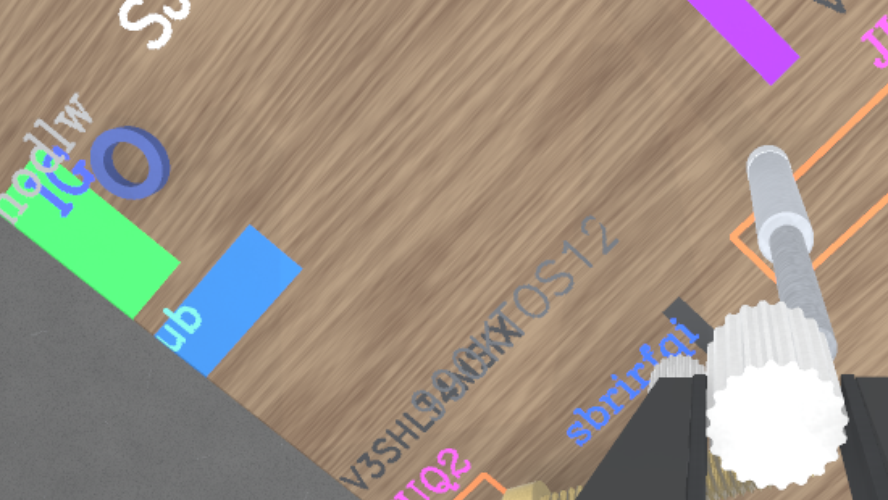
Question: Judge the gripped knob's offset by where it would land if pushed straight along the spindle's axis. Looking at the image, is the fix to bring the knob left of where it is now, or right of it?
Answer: The fix is to bring it right.

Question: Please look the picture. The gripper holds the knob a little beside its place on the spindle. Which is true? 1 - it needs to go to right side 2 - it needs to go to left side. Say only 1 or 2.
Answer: 1
